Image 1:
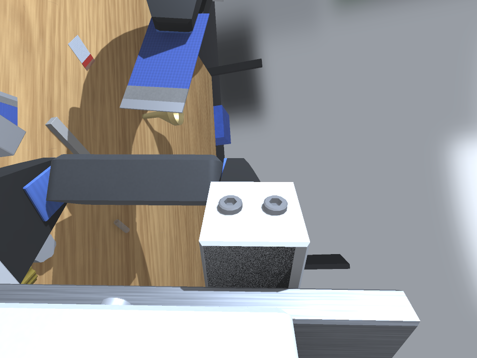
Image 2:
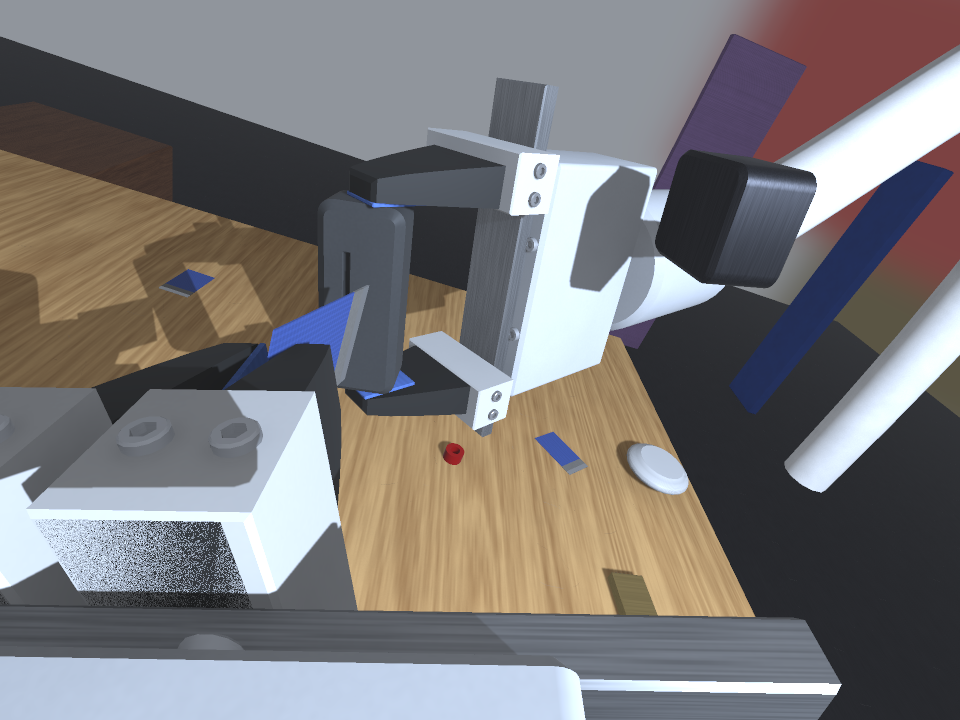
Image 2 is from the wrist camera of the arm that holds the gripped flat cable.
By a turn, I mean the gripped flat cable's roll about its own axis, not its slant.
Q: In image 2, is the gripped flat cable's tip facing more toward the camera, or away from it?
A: away

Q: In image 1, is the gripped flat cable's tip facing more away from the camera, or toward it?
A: toward

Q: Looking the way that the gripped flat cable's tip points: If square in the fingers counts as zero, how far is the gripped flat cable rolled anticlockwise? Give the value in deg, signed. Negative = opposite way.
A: -18

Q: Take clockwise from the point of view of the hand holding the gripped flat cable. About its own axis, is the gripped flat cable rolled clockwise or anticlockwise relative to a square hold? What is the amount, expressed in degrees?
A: clockwise, 18°

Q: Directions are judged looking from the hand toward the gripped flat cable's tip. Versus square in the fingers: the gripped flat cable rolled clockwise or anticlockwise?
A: clockwise

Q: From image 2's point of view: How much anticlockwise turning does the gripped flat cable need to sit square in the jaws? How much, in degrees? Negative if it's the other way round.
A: 18
